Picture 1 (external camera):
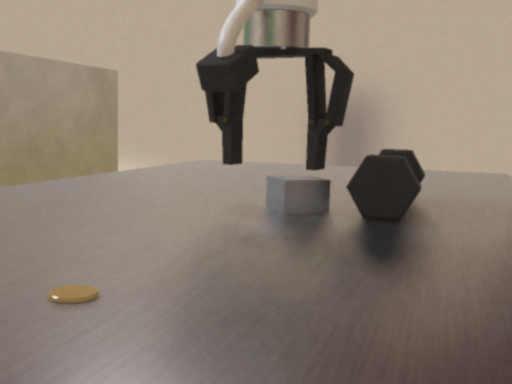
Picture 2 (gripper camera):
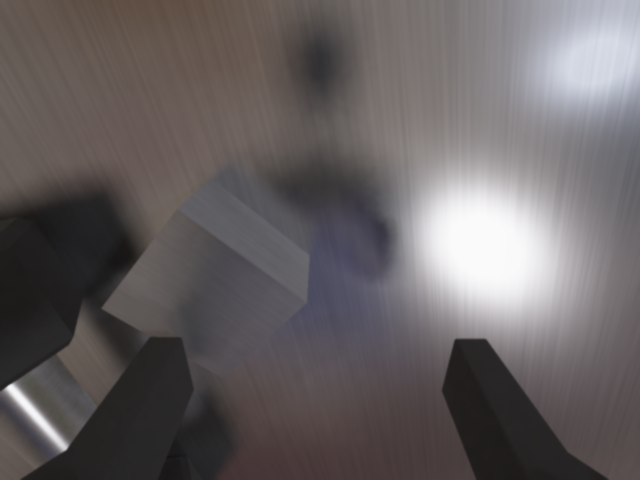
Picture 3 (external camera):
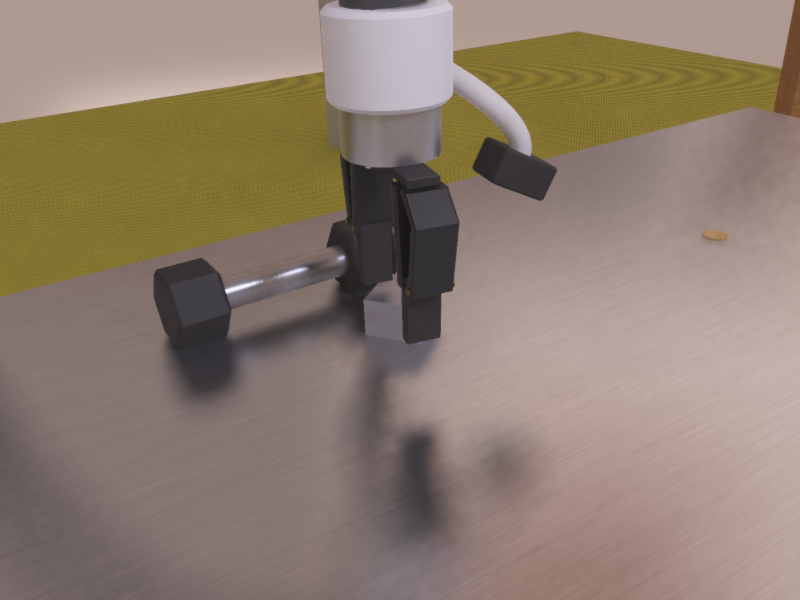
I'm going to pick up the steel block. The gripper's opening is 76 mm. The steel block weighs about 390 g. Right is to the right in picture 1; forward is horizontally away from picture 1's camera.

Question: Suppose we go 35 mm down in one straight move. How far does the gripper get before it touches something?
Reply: About 7 mm
